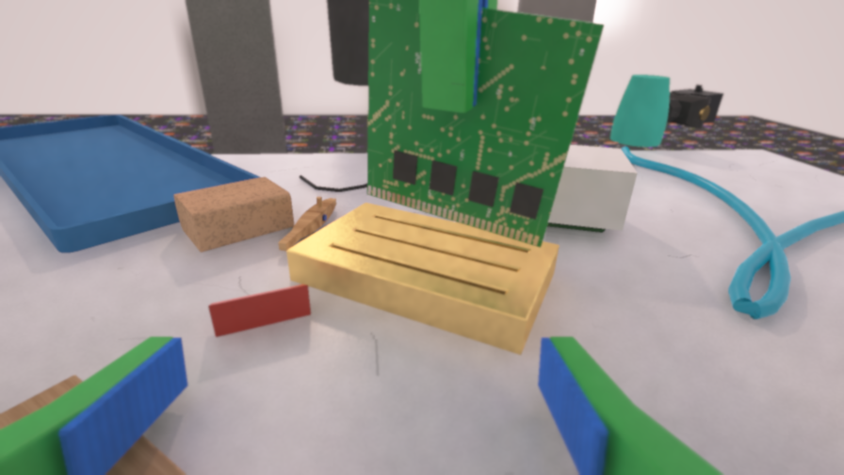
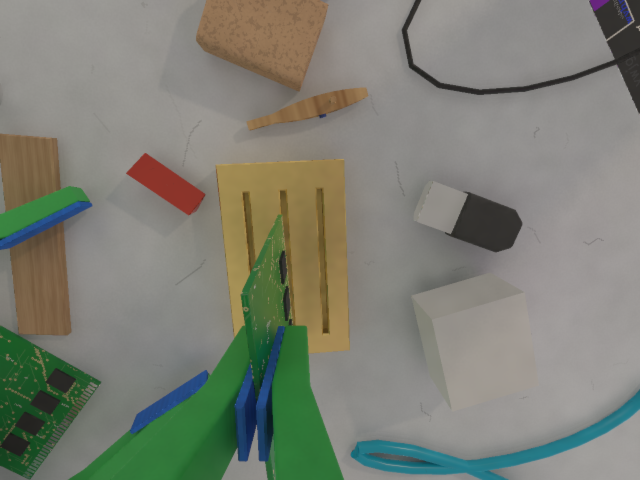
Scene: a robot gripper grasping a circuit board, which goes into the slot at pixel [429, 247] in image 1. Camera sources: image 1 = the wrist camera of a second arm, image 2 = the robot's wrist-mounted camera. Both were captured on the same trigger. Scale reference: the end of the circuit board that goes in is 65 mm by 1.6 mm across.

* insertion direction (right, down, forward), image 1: [-0.03, 0.89, 0.45]
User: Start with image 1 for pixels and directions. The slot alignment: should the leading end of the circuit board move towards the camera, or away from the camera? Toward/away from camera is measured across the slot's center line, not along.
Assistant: away
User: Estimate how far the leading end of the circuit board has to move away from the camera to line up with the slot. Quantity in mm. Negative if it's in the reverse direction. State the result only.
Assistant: 3
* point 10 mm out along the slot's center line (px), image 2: (287, 274)
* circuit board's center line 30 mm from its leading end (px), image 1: (459, 136)
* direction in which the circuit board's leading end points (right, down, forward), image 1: [-0.08, 0.83, 0.55]
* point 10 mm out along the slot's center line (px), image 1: (430, 223)
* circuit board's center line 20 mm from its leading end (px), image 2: (282, 318)
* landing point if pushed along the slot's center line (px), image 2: (288, 282)
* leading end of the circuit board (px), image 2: (288, 292)
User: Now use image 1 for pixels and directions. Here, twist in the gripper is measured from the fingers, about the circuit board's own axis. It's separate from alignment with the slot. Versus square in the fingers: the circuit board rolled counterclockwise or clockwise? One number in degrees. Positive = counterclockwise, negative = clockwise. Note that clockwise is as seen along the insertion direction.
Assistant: 3
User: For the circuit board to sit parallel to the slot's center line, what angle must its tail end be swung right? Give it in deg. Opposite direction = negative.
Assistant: -4
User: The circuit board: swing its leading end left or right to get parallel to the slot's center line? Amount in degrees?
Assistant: right, 4°
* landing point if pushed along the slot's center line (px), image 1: (446, 252)
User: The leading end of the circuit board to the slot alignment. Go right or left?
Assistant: left
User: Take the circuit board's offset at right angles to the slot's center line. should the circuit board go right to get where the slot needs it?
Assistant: no
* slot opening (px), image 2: (287, 267)
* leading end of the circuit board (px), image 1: (448, 218)
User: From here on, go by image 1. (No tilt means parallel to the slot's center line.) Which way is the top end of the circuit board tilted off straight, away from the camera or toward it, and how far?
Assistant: Toward the camera, 7 degrees
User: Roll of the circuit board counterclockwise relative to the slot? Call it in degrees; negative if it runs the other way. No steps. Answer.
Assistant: 1
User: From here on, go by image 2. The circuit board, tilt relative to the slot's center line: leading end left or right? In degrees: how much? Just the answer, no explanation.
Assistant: right, 4°
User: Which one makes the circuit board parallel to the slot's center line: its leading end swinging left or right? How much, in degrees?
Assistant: left, 4°
